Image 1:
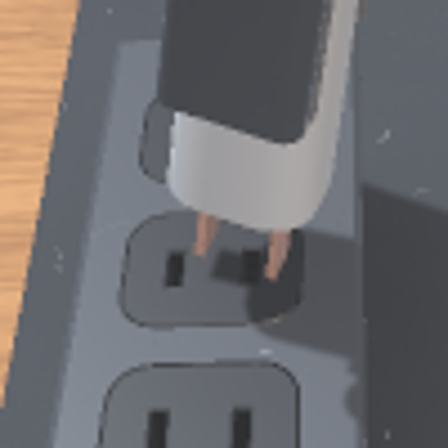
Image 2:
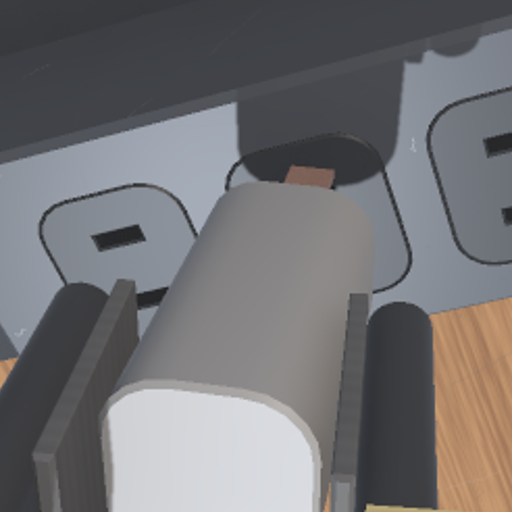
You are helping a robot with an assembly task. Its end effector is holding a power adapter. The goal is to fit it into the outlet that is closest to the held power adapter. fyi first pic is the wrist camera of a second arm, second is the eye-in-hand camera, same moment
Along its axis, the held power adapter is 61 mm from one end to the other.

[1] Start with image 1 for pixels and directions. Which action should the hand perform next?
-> Tilt the power adapter's tail end 9° left and 4° towards the camera, pivoting on its leading end. Roll it 18° counterclockwise, as seen from its tail end. Move the power adapter 4.7 mm left and 0.7 mm away from the camera. Then push it straight in.
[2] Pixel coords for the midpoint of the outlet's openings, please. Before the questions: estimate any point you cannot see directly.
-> (213, 267)
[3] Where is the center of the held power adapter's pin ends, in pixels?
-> (240, 256)
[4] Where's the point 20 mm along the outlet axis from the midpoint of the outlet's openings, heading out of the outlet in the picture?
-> (206, 178)
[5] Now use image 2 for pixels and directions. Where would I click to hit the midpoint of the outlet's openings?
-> (320, 225)
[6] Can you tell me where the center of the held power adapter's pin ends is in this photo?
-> (311, 209)
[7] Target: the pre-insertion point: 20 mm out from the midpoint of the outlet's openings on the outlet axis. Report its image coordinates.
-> (315, 307)
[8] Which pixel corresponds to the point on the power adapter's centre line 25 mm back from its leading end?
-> (278, 298)
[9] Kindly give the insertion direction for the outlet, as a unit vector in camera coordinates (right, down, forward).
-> [0.03, -0.57, 0.82]
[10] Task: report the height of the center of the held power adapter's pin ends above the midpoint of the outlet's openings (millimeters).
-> 2.5
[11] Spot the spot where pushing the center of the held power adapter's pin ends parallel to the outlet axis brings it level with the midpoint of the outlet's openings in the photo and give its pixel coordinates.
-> (312, 200)
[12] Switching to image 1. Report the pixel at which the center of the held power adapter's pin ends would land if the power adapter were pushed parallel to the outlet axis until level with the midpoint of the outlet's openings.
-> (241, 267)
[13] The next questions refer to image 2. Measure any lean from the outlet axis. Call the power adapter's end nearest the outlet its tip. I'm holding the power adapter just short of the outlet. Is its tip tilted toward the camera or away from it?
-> Away from the camera.
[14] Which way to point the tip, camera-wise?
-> Toward the camera.
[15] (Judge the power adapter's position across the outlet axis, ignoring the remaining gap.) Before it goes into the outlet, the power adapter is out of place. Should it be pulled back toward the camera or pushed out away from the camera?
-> Pushed out
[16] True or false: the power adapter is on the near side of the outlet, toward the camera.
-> True
